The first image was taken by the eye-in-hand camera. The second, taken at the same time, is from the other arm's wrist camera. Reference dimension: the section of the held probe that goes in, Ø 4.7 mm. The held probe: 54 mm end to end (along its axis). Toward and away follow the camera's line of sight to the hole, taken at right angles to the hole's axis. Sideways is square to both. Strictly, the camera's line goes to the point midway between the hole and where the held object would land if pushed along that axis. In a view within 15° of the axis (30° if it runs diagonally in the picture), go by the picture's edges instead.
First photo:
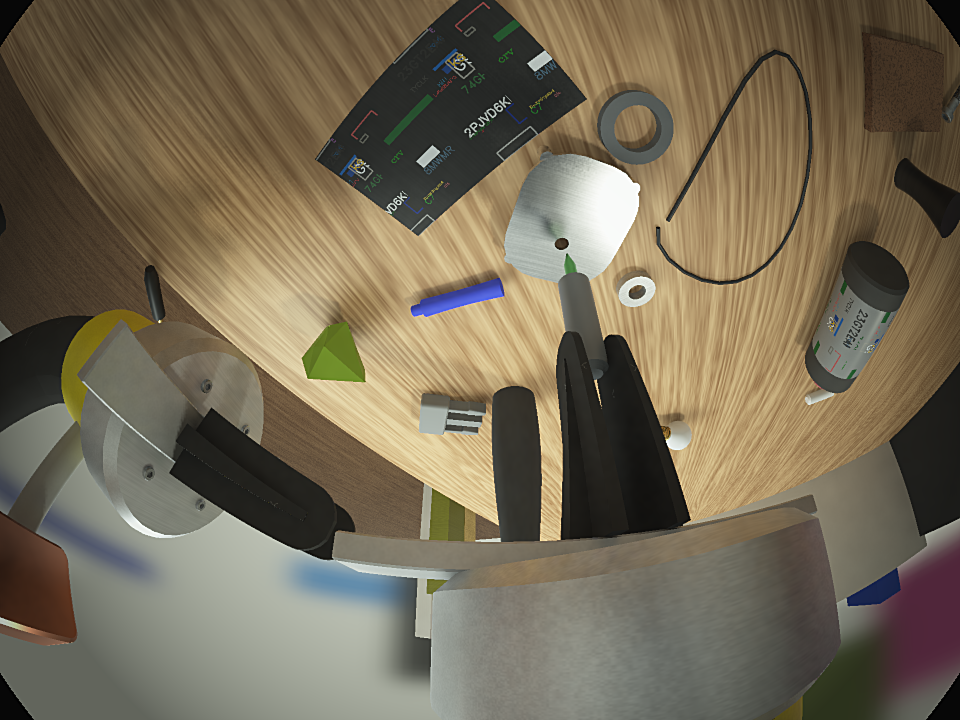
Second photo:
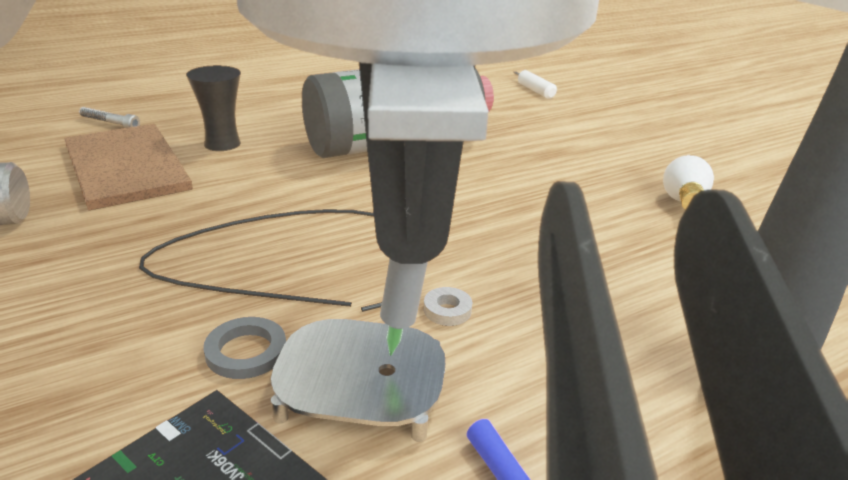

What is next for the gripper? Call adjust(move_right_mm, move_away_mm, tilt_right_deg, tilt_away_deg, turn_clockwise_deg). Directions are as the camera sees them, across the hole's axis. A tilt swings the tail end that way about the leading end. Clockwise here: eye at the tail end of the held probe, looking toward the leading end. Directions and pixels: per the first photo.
adjust(-0.7, -1.7, 3, -6, 0)
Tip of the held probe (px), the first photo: (567, 253)
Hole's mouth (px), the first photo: (561, 243)
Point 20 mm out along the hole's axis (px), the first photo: (571, 273)
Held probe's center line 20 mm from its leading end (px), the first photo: (575, 291)
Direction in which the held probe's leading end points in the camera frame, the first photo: [0.01, -0.84, 0.53]
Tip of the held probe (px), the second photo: (390, 355)
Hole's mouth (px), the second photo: (386, 369)
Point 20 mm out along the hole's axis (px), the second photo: (387, 322)
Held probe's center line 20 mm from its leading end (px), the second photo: (399, 307)
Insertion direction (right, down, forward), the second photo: [-0.04, 0.85, 0.52]
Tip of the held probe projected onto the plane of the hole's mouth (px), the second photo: (390, 366)
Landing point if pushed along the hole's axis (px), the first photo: (564, 246)
